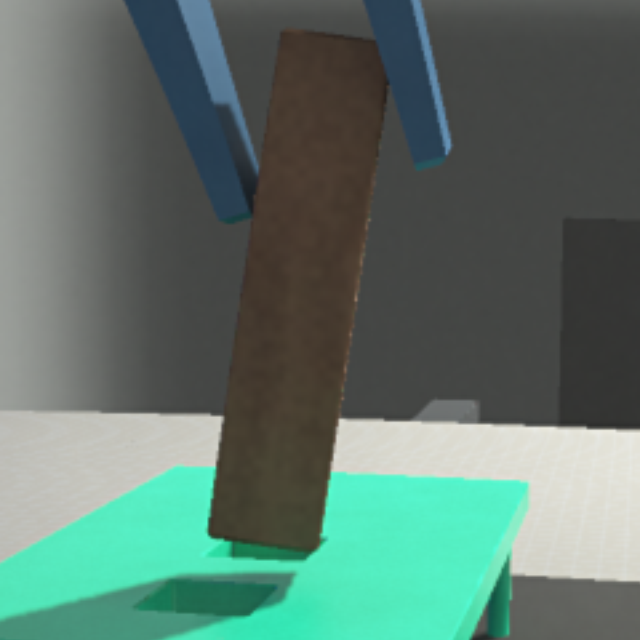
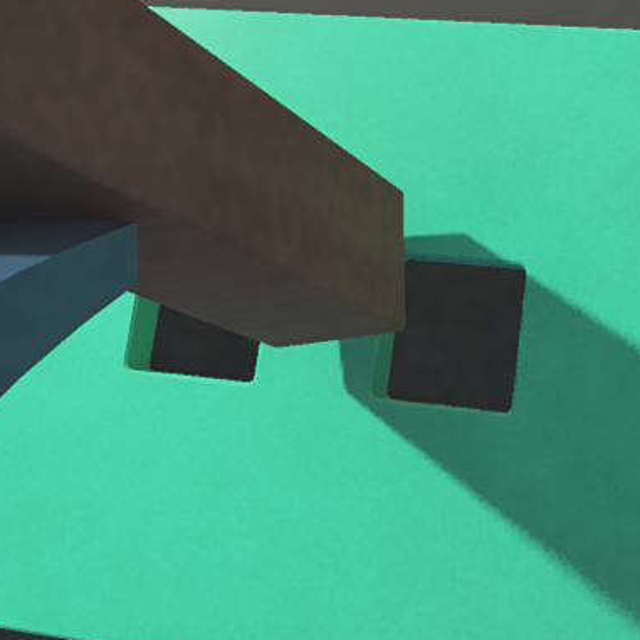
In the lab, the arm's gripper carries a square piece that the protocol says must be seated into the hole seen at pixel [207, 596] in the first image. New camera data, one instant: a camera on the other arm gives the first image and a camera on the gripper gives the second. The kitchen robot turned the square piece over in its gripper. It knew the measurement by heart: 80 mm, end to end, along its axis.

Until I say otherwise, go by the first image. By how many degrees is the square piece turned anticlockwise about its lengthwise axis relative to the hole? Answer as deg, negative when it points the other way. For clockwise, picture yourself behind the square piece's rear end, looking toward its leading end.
12

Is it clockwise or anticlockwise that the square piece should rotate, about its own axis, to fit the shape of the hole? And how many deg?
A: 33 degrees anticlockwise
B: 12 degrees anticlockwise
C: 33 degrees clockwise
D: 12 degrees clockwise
D

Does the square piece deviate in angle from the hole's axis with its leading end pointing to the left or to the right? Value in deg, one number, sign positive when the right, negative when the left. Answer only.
-9

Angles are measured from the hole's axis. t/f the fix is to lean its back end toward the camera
true

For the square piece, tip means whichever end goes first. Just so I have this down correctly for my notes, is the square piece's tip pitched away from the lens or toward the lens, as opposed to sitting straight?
Toward

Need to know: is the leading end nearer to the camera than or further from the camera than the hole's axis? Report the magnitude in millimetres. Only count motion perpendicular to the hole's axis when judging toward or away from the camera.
10 mm further

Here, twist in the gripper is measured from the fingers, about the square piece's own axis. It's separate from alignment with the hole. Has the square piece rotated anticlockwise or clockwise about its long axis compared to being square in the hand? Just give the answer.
Anticlockwise
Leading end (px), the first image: (265, 539)
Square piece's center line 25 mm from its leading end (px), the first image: (287, 384)
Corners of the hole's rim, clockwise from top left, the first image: (132, 608), (171, 578), (278, 585), (246, 616)
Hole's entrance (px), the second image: (448, 331)
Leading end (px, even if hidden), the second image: (340, 269)
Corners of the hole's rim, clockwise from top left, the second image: (389, 252), (526, 265), (510, 414), (370, 397)
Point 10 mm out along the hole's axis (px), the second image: (425, 325)
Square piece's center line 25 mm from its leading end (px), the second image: (233, 211)
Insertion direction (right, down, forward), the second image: [0.20, 0.25, 0.95]
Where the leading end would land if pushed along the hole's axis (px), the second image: (358, 275)
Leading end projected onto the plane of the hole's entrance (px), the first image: (265, 578)

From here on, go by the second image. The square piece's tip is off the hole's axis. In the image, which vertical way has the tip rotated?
Down
